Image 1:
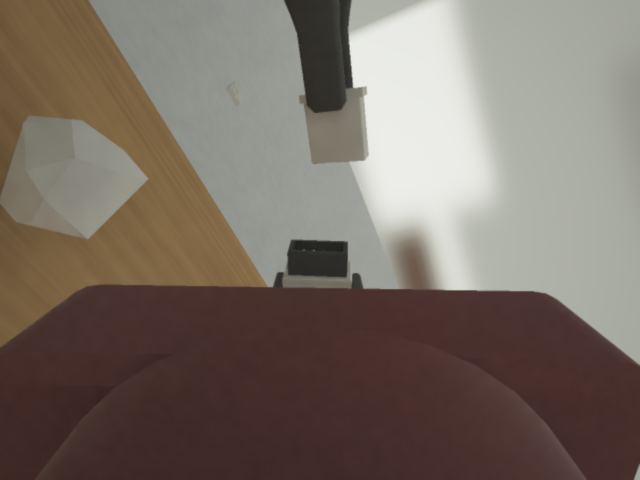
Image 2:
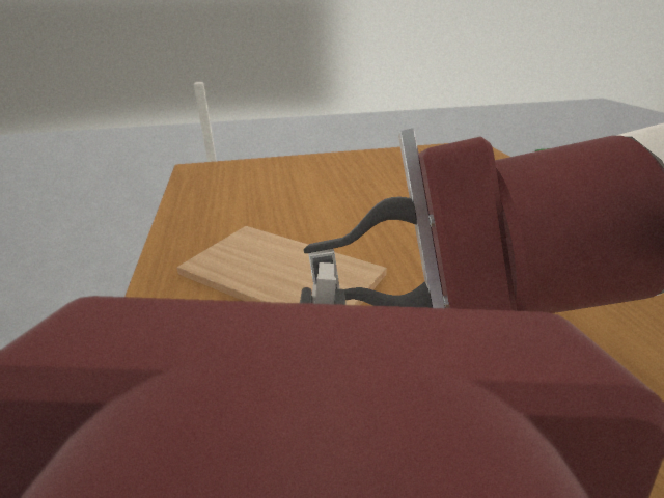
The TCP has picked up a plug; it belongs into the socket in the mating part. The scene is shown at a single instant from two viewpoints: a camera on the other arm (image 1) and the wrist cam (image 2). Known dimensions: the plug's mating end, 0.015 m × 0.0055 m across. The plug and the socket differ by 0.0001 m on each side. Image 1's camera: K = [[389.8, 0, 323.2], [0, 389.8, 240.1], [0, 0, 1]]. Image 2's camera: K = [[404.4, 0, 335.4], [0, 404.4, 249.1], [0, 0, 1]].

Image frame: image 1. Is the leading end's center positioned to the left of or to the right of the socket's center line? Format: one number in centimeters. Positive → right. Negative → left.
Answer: +0.59
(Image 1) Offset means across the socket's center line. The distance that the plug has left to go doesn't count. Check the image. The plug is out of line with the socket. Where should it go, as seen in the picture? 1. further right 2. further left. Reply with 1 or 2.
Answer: 2
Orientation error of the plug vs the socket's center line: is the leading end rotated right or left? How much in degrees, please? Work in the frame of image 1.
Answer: 8.0° right
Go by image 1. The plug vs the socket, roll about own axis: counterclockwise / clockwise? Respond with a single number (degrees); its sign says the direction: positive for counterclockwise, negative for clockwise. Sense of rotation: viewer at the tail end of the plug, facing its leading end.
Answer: -13.2
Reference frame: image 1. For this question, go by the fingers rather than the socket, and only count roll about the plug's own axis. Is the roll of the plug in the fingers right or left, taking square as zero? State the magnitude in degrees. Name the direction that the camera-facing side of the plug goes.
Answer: 2.4° left
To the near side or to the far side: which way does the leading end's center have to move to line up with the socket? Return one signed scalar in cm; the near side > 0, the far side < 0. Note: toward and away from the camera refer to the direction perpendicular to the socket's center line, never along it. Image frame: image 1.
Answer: 0.00
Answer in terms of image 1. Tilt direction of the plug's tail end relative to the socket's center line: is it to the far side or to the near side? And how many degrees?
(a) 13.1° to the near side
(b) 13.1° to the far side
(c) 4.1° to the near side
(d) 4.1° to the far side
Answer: d
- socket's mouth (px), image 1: x=318, y=246
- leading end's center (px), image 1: x=340, y=160
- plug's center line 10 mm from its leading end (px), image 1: x=336, y=122
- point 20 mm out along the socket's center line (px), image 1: x=318, y=184
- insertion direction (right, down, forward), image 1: [-0.01, 0.88, 0.47]
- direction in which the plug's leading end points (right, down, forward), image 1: [0.13, 0.91, 0.40]
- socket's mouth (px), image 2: x=325, y=280
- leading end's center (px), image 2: x=325, y=282
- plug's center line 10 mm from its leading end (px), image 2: x=324, y=293
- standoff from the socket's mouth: 2.69 cm
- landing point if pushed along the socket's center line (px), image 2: x=323, y=267
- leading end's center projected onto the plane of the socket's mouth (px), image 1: x=337, y=246
